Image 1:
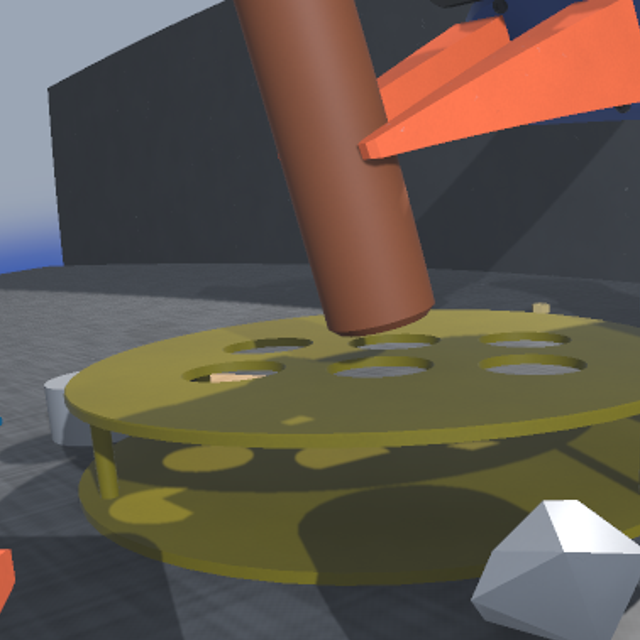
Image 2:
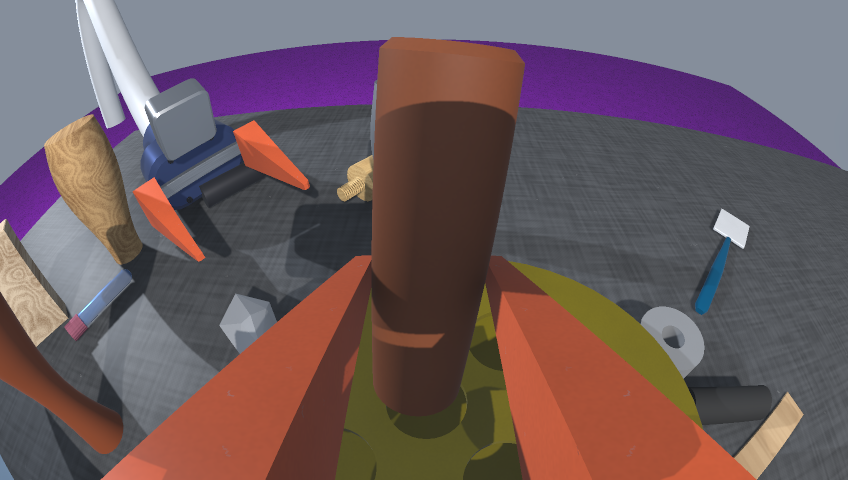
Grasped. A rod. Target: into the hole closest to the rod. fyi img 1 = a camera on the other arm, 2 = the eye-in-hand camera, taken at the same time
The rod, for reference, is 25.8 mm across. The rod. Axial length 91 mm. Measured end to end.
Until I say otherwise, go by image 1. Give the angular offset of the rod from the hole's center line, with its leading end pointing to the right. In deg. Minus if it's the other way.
11
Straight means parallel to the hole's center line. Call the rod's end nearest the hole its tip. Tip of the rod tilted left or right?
Right
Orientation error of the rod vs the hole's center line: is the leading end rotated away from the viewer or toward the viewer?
away
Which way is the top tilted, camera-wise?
Toward the camera.
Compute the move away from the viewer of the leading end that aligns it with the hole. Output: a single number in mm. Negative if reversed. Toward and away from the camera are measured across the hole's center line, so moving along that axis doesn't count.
2.9
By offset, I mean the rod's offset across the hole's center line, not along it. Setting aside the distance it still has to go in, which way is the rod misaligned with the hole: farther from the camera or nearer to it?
Nearer
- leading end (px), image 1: [383, 322]
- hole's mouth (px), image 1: [379, 366]
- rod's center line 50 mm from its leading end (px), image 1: [327, 115]
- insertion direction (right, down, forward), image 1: [0.06, 0.94, 0.34]
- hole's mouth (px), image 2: [426, 401]
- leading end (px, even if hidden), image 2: [416, 384]
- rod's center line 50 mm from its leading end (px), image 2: [432, 240]
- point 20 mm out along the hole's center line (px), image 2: [426, 373]
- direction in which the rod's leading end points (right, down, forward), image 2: [-0.09, 0.86, 0.50]
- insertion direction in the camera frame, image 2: [0.00, 0.76, 0.65]
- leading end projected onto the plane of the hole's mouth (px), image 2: [417, 398]
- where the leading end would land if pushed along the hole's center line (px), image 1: [385, 368]
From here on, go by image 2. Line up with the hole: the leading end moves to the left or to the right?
right
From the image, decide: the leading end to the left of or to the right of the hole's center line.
left
